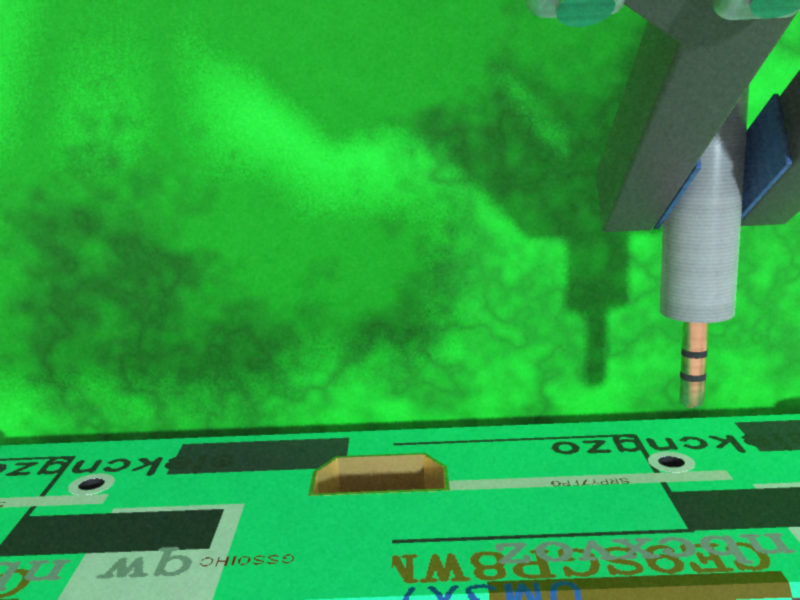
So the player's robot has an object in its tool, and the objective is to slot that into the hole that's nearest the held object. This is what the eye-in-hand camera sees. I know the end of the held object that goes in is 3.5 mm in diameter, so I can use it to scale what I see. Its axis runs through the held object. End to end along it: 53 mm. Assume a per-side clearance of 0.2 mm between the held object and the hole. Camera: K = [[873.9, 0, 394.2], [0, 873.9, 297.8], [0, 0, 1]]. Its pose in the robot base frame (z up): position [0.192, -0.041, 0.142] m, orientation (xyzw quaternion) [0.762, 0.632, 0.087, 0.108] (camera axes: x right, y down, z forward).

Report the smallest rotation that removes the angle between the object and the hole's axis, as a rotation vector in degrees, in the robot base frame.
[0, 0, 0]
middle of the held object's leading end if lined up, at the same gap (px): (674, 401)
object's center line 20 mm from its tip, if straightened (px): (698, 270)
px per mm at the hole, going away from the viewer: 3.0
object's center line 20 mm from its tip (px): (698, 270)
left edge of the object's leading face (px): (682, 404)
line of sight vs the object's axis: 67°

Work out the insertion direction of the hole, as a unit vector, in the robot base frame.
[0.99, -0.14, 0.00]
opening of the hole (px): (671, 461)
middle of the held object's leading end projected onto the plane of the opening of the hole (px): (688, 465)
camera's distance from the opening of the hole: 13.9 cm
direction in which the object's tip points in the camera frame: [0.04, 0.96, 0.27]
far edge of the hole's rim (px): (671, 456)

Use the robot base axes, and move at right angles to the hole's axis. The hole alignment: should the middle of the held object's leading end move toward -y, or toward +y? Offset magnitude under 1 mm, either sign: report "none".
-y

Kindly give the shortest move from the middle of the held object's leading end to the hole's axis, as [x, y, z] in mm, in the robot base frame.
[-0.3, -2.1, -1.4]
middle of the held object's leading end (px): (691, 404)

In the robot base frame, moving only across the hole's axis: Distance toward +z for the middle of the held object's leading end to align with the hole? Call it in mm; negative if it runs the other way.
-1
